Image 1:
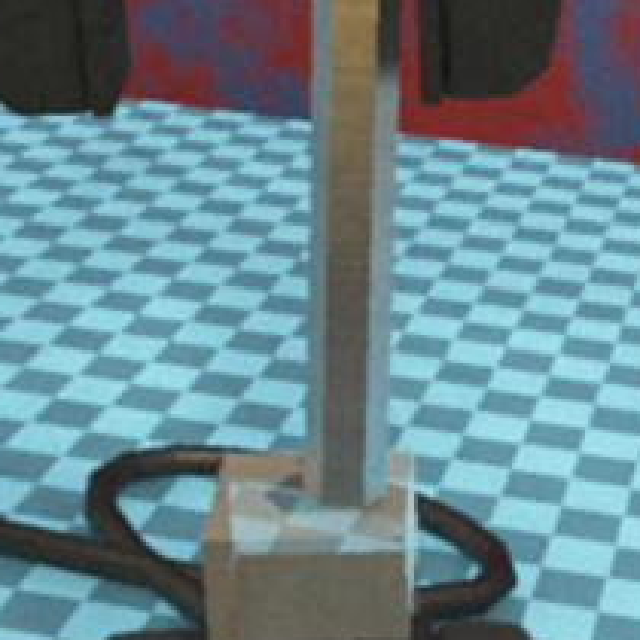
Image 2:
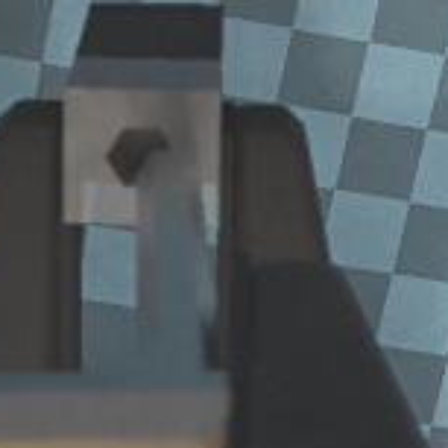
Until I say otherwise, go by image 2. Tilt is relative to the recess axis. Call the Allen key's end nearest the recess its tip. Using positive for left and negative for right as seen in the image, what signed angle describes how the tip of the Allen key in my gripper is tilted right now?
3°
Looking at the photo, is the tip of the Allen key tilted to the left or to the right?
To the left.
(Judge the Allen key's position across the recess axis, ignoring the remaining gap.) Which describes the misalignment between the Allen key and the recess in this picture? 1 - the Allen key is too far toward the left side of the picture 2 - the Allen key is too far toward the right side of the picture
2
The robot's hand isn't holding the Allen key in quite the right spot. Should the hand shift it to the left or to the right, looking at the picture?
It should shift it to the left.
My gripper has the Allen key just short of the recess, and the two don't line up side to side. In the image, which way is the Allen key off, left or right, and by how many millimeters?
Right, 3 mm
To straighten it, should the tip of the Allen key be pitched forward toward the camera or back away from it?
The tip should be pitched forward toward the camera.
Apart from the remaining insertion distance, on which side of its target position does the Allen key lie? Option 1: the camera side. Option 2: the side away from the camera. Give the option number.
2
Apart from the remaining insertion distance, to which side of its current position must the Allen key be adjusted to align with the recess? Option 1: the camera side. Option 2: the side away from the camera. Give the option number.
1
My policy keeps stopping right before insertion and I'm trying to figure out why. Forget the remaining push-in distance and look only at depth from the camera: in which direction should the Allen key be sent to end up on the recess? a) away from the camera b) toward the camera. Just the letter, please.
b
